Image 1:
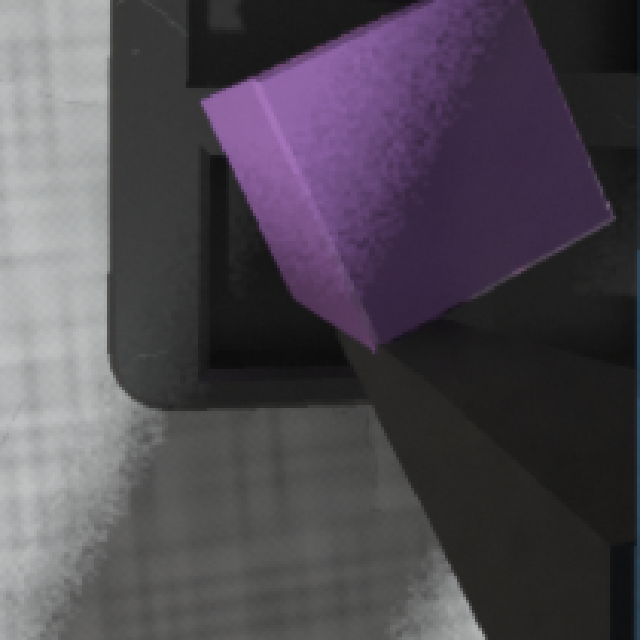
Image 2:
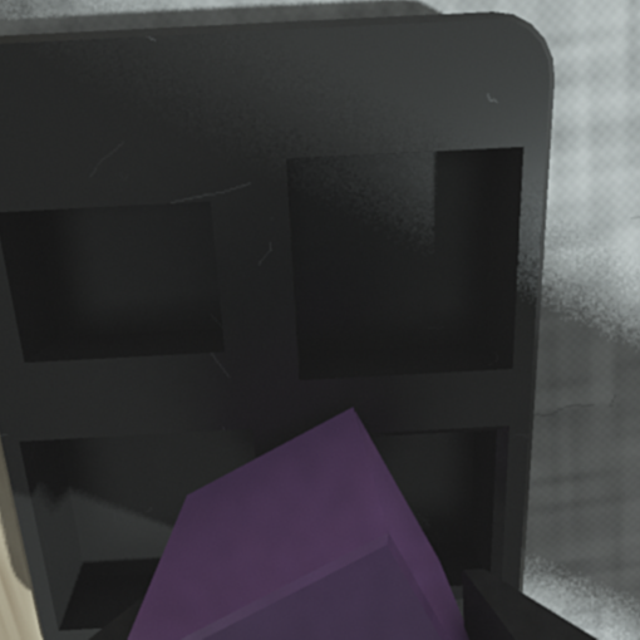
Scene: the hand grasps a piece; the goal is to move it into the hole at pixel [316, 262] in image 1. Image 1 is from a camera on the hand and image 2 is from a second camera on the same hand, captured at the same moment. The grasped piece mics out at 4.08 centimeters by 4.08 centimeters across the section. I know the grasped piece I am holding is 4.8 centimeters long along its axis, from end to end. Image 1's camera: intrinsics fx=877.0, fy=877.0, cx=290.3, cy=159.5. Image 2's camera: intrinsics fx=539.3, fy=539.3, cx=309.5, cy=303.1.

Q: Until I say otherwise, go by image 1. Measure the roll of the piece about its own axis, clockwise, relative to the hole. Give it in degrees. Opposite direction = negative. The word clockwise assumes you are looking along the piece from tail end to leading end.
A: -26

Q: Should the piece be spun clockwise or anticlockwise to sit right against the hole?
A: clockwise

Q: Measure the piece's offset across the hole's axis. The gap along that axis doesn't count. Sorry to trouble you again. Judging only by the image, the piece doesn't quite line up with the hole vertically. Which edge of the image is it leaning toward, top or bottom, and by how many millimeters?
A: Top, 21.3 mm

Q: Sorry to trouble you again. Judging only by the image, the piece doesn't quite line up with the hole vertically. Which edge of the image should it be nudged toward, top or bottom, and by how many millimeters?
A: Bottom, 21.3 mm

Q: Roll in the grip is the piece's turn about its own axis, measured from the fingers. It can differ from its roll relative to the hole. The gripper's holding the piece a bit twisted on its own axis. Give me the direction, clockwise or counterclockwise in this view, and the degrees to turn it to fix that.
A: Clockwise, 26°

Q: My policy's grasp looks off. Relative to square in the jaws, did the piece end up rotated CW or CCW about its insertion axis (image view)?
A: CCW

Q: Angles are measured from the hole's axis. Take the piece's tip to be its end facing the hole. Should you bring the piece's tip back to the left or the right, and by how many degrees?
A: The right, 6°

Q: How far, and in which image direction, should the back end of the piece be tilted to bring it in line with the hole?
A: 6° to the left
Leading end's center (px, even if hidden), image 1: [341, 153]
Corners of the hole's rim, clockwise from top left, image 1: [210, 154], [421, 156], [419, 366], [208, 371]
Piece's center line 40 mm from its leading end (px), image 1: [421, 153]
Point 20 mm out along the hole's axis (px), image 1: [335, 275]
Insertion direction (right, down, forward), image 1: [-0.13, 0.00, 0.99]
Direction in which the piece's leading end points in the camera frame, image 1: [-0.24, -0.01, 0.97]
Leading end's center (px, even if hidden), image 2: [314, 526]
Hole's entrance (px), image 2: [406, 520]
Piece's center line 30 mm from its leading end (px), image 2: [319, 626]
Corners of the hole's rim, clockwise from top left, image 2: [312, 444], [500, 434], [493, 590], [320, 600]
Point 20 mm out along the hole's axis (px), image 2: [426, 586]
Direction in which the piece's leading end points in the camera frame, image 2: [-0.02, -0.15, 0.99]
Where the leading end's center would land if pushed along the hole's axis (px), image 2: [314, 511]
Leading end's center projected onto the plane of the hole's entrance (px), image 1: [336, 153]
